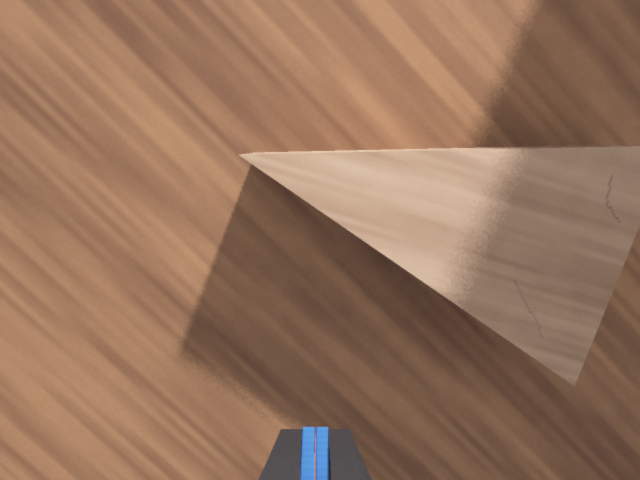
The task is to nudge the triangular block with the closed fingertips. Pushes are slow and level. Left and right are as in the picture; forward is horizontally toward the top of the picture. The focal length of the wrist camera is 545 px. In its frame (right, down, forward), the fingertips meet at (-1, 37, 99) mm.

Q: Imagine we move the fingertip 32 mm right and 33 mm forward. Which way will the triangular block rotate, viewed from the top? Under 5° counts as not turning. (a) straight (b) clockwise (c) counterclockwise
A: c
